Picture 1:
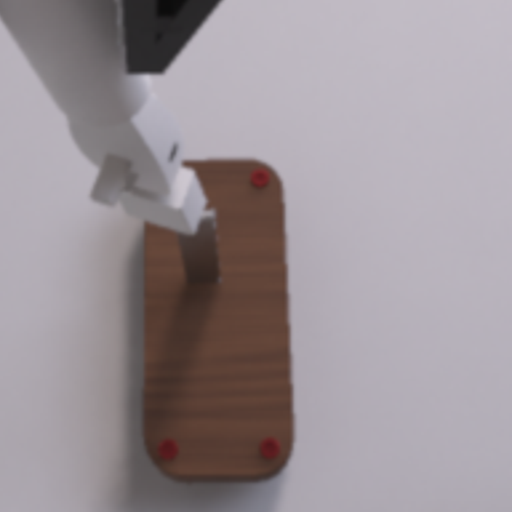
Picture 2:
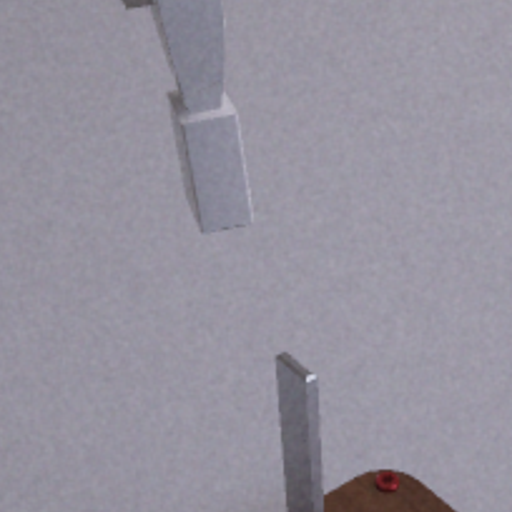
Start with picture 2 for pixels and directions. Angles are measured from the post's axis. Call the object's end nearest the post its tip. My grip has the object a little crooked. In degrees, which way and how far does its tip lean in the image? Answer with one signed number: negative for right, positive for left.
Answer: -3°
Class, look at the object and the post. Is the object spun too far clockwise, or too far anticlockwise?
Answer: clockwise
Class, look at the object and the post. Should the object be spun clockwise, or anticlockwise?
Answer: anticlockwise
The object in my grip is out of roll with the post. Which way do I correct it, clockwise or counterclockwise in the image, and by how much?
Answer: Counterclockwise, by 21°.
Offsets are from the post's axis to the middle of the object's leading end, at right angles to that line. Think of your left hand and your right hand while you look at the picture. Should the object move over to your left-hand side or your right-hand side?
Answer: It should move over to the right-hand side.
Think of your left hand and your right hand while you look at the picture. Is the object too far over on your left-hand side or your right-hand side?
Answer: It's too far over on the left-hand side.
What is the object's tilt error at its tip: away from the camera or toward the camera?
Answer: The tip is off by 5° toward the camera.
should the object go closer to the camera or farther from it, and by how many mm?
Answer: farther from the camera, 1.0 mm
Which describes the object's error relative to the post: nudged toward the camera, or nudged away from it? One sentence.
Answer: It's nudged toward the camera.
